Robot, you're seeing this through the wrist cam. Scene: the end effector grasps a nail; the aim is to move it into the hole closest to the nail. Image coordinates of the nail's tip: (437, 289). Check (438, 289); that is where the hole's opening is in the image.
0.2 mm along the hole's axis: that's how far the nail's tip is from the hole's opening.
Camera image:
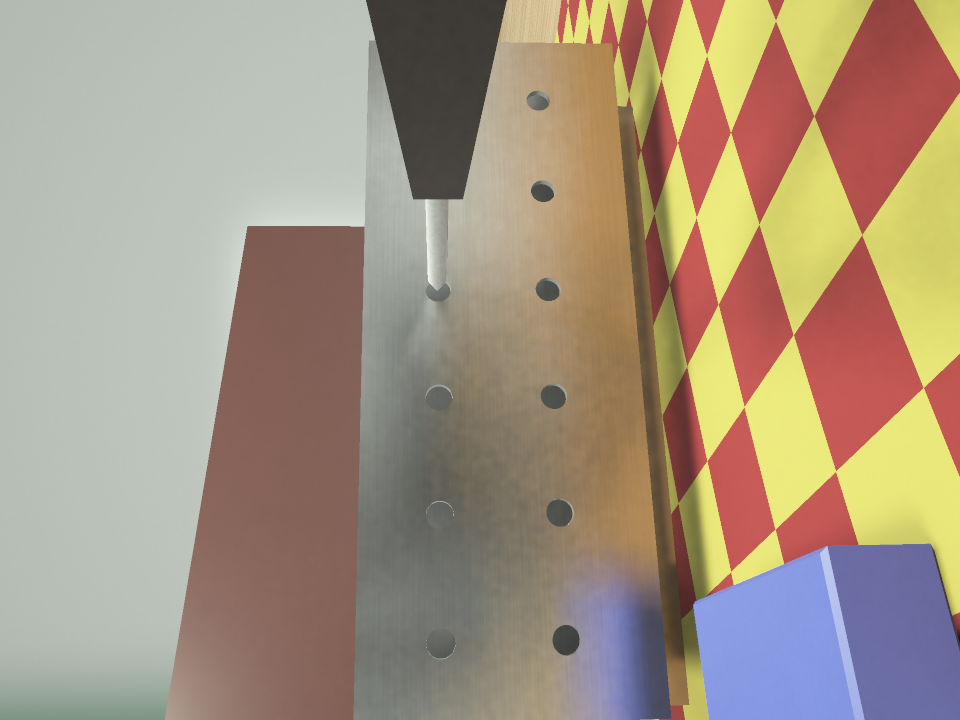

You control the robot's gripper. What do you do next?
It's lined up and straight, so slide it straight in.

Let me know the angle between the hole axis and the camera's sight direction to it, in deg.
22

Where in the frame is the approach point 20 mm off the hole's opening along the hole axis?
(437, 245)

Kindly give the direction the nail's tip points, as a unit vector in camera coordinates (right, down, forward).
[-0.05, 0.30, 0.95]

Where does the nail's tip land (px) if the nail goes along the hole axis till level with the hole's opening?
(437, 289)
